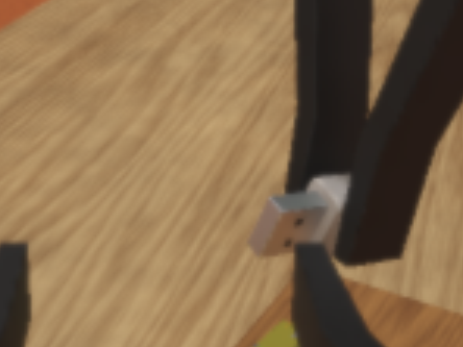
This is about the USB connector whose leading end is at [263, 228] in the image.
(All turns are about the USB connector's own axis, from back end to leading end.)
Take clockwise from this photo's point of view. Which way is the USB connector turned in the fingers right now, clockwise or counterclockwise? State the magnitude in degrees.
Clockwise, 17.2 degrees

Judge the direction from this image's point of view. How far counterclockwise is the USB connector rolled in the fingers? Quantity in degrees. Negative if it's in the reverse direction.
-17.2
